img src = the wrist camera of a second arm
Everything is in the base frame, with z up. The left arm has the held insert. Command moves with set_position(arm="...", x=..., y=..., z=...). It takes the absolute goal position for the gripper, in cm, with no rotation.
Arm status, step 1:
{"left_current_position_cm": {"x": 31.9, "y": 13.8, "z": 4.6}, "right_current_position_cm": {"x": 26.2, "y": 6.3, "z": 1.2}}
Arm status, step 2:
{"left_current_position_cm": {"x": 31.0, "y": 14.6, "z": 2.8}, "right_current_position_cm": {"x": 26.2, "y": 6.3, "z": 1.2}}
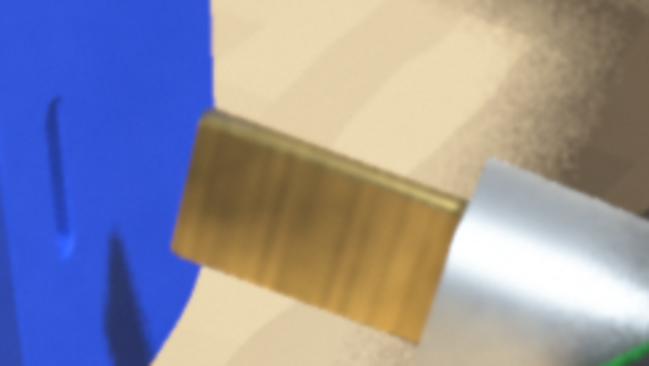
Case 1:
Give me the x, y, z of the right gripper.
{"x": 26.2, "y": 6.3, "z": 1.2}
